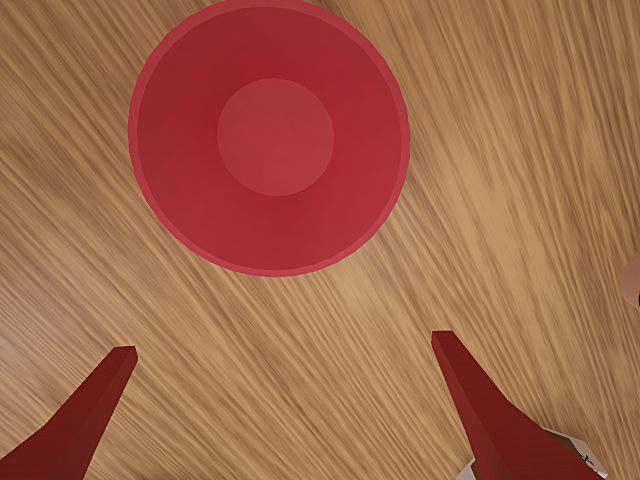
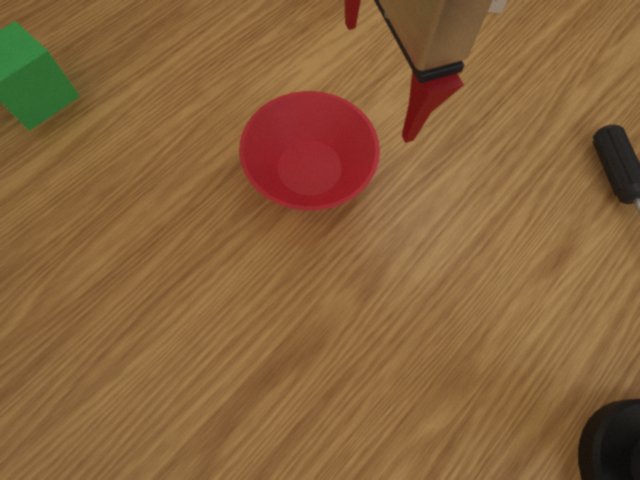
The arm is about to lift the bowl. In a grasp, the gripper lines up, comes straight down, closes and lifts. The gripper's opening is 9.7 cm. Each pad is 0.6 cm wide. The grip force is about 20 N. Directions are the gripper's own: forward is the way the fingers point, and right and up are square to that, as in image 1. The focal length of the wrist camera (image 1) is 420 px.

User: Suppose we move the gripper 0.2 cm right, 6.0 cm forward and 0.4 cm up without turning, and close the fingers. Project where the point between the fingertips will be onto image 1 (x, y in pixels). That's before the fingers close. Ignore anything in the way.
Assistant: (293, 252)

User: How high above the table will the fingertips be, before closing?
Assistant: 2.7 cm

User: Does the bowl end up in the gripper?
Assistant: No

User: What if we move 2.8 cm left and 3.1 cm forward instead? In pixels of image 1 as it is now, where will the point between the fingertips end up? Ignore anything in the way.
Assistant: (216, 298)

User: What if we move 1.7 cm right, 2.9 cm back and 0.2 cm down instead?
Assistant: (344, 414)

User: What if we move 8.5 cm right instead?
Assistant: (539, 331)

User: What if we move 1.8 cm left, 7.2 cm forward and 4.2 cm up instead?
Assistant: (244, 165)

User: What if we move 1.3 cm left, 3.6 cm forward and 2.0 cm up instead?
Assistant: (250, 244)

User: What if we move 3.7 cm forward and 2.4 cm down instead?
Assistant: (292, 333)

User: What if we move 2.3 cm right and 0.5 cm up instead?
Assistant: (354, 328)
